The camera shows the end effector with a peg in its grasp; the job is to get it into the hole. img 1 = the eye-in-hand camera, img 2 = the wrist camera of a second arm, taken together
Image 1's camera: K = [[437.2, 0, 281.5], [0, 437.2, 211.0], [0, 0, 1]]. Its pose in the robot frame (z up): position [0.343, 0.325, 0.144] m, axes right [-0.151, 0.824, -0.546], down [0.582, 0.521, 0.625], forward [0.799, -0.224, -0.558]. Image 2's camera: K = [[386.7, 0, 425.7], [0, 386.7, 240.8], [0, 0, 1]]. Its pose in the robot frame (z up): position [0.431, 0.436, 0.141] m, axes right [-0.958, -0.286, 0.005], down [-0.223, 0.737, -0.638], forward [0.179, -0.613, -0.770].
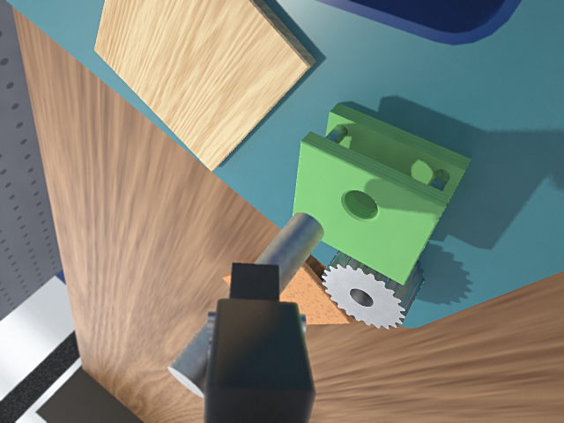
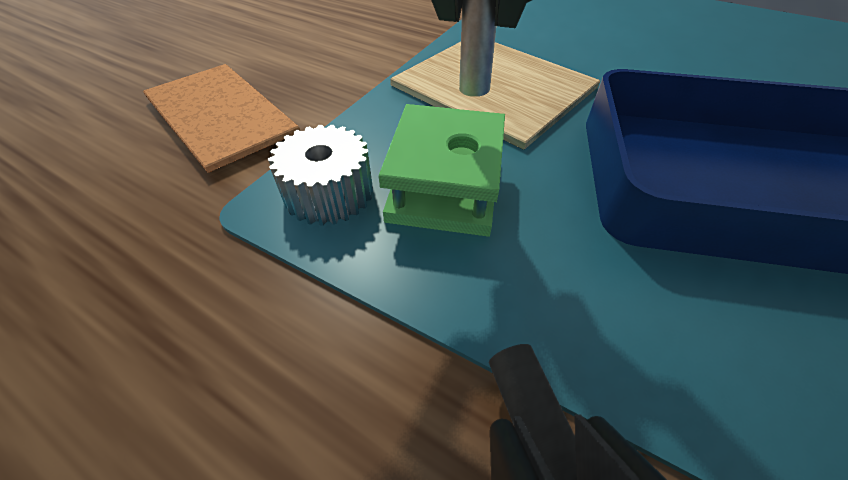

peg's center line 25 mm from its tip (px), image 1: [261, 286]
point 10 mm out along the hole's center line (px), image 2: [465, 121]
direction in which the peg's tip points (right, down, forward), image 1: [0.55, -0.65, 0.53]
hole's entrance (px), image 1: [359, 206]
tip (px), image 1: [308, 226]
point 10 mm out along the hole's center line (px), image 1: [345, 226]
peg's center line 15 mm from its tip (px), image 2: [477, 46]
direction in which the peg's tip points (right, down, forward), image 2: [0.03, 0.65, 0.76]
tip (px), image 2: [474, 88]
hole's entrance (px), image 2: [463, 143]
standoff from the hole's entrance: 17.9 mm
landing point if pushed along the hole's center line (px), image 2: [470, 130]
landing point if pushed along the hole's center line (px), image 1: [336, 191]

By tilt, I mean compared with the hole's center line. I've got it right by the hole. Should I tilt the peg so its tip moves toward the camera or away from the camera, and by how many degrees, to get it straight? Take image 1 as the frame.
Tip away from the camera, 2°

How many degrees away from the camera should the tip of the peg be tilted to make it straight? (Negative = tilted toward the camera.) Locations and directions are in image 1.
2°

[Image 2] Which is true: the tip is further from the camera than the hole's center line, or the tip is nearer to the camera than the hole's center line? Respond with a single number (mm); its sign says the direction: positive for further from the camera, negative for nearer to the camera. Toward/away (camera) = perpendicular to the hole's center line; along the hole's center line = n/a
8.9

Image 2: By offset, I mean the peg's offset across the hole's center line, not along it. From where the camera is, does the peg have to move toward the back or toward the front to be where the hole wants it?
front
